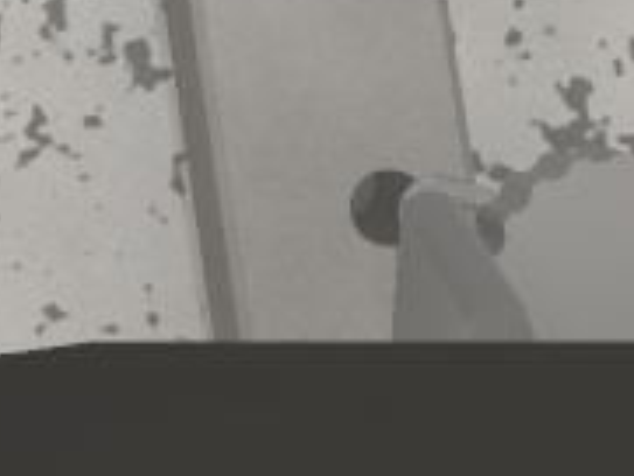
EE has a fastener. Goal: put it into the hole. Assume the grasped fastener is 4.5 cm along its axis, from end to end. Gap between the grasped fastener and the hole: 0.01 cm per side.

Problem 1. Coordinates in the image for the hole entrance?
(389, 208)

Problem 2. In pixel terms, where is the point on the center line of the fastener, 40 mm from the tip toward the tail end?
(598, 279)

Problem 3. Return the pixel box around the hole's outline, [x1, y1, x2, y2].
[349, 169, 428, 247]

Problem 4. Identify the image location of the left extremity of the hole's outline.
(349, 207)

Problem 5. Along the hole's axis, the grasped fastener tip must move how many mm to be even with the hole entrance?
Hard to tell from nearly end-on: probably 10 to 30 mm. A look from the side would settle it.

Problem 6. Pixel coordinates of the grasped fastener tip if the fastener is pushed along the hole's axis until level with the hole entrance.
(399, 196)

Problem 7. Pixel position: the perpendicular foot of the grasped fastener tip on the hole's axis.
(426, 226)

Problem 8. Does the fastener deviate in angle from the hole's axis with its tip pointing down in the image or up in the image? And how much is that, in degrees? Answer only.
0 degrees

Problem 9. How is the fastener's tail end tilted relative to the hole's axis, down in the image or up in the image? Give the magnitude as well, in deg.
0 degrees

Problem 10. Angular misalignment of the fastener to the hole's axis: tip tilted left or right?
Left

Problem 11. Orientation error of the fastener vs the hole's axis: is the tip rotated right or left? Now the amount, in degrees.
Left, 3 degrees

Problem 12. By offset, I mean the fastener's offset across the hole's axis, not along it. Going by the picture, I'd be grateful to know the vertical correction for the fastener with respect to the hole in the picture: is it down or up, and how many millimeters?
Down, 1.3 mm

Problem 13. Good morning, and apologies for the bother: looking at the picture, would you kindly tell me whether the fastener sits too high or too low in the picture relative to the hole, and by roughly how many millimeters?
Too high, by 1.3 mm
